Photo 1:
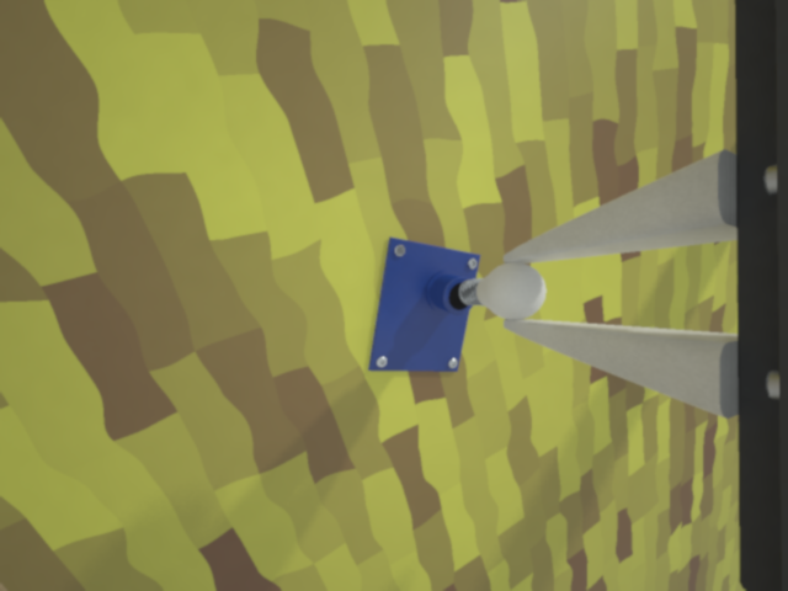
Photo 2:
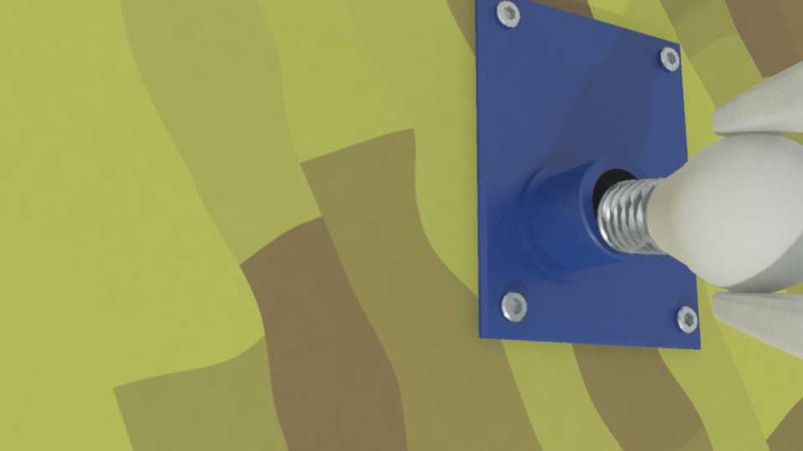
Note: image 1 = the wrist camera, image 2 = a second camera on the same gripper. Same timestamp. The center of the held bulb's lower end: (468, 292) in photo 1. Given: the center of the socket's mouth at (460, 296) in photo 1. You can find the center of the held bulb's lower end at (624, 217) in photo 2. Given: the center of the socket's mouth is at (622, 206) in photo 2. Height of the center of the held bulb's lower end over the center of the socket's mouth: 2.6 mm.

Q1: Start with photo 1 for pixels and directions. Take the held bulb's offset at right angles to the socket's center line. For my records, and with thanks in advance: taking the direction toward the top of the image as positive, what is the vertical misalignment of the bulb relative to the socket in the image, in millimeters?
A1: +2.8 mm
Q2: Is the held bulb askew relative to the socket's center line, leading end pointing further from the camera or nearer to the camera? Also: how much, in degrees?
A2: Nearer, 1°
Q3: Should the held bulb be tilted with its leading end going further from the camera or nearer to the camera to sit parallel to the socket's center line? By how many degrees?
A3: Further, 1°
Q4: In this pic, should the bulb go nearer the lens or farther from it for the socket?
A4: Nearer
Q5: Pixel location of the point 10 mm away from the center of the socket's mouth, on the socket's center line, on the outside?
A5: (473, 300)
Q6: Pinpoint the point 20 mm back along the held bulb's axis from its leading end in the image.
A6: (502, 291)
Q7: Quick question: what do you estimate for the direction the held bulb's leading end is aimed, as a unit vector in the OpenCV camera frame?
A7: [-0.42, 0.01, 0.91]
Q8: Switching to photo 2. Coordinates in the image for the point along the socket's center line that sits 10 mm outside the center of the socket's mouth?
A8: (667, 193)
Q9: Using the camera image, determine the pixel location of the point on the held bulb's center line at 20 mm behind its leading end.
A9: (719, 214)
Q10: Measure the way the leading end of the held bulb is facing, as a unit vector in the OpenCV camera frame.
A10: [-0.42, 0.01, 0.91]
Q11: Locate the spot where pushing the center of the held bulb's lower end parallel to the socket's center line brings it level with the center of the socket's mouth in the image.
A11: (613, 220)
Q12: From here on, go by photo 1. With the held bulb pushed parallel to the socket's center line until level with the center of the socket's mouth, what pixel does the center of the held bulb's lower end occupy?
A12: (465, 291)
